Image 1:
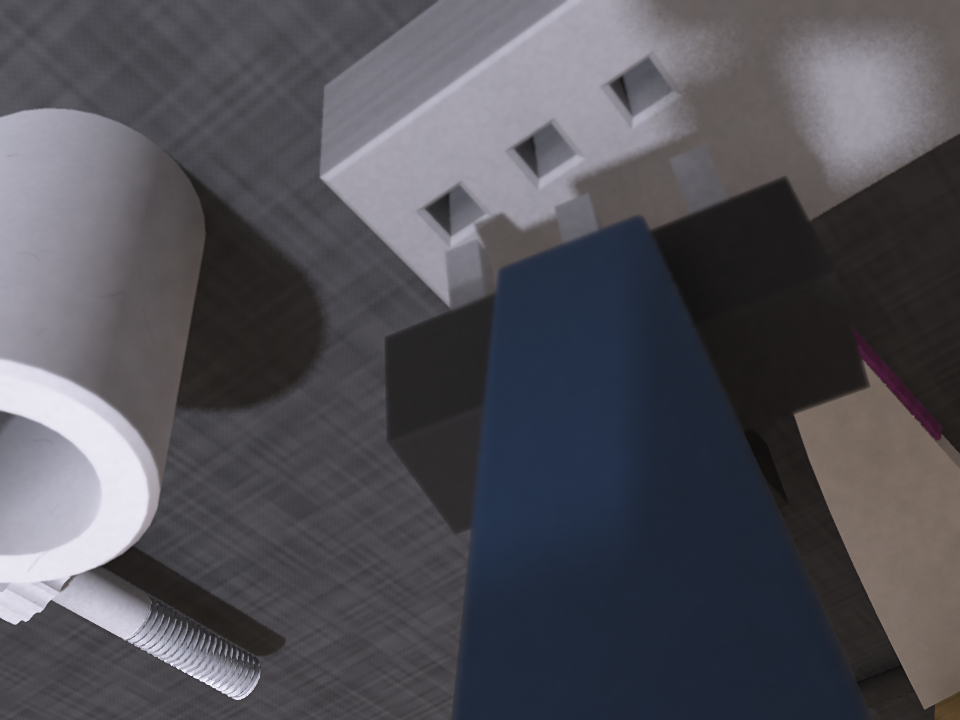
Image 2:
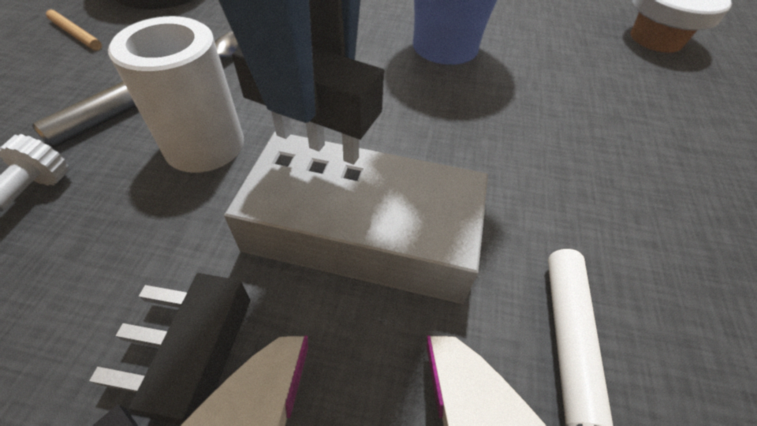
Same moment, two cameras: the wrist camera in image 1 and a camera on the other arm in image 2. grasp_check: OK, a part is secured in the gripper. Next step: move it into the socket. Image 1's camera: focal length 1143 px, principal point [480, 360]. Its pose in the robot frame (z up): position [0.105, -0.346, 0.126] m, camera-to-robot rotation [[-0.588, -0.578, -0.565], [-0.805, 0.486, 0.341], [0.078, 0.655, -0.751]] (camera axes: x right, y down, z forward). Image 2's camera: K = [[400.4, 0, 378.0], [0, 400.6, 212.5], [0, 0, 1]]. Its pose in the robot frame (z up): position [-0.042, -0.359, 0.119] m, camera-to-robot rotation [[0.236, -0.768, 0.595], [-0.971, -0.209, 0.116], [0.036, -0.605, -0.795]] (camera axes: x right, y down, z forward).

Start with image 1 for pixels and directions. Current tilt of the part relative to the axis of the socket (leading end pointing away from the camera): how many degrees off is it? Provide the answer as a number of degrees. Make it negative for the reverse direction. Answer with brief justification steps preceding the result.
Leading end at [577, 213]
10 mm back along its center line: [593, 273]
If it were straight, that would be at [593, 273]
The difference has a component of 0.0 px away from the camera
At about 8.46 px/mm, that's 0.0 / 8.46 = 0.0 mm
Its rear end leans asin(0.0 / 10) = 0° that way
Answer: 0

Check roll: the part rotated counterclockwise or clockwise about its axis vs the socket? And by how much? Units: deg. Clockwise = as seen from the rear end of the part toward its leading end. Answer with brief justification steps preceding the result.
Across its leading end, its midline runs from [452, 265] to [709, 159]
Matched to the socket, that would run from [466, 283] to [698, 136]
So it's rolled about 12° clockwise
Answer: clockwise, 12°

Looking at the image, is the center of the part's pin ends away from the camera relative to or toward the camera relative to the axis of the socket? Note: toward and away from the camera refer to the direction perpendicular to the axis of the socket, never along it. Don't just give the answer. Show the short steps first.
Image 1: leading end at [577, 213], socket at [545, 155]
Image 2: leading end at [317, 146], socket at [317, 165]
Let g be the gap along the axis, d the offset away from image 1's camera, and s the offset to the right in image 1
s ≈ 1.8 mm
In image 1 it looks 6.3 mm out along the axis: 0.53 g + 0.85 d - 0.01 s = 6.3
In image 2 it looks 6.0 mm out along the axis: 0.7 g - 0.5 d - 0.51 s = 6.0
Solving: g = 10.5 mm, d = 0.9 mm
Answer: away
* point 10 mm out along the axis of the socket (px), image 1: [558, 207]
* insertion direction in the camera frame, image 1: [-0.08, -0.66, 0.75]
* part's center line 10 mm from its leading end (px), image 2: [314, 121]
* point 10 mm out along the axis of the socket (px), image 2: [314, 143]
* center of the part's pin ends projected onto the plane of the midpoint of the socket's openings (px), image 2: [319, 169]
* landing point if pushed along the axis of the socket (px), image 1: [563, 158]
